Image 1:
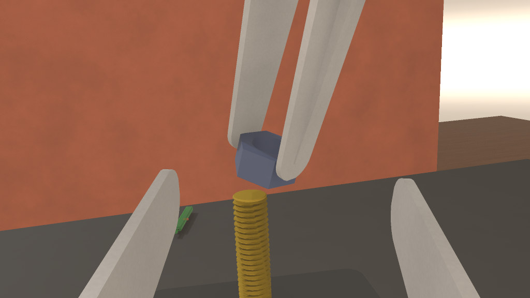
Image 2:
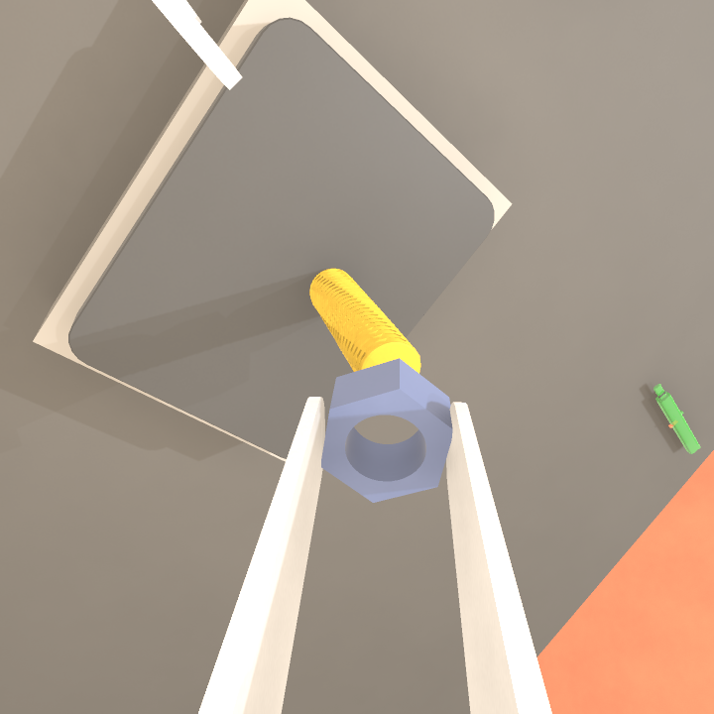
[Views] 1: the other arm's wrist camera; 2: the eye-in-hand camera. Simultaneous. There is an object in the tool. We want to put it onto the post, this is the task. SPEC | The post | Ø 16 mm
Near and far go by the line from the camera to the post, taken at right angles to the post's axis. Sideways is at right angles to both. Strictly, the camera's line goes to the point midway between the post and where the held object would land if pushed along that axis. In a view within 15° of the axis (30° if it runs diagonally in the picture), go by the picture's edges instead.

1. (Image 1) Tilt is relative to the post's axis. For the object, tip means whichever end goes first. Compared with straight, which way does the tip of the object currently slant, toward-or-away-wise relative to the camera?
Away from the camera
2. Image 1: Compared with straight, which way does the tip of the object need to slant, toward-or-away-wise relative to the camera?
Toward the camera
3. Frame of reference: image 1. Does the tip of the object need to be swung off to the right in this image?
Yes.
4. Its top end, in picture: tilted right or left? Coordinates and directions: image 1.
right
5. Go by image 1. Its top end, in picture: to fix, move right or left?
left
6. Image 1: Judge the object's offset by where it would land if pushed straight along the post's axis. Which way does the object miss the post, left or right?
right
